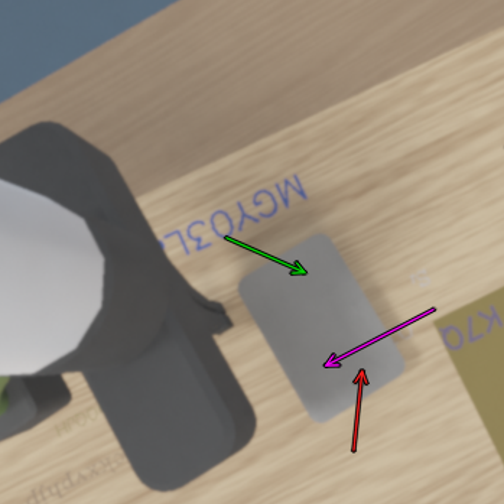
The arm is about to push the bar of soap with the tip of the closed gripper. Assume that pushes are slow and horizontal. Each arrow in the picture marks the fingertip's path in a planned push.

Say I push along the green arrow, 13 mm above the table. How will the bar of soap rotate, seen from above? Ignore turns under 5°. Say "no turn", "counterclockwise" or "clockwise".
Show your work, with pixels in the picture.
The push goes from (226, 237) to (304, 272).
In the picture, it goes mostly right.
The center of mass is at (323, 327).
The push's line passes above the center of mass.
Pushing right, above the center of mass, turns it clockwise.
Answer: clockwise
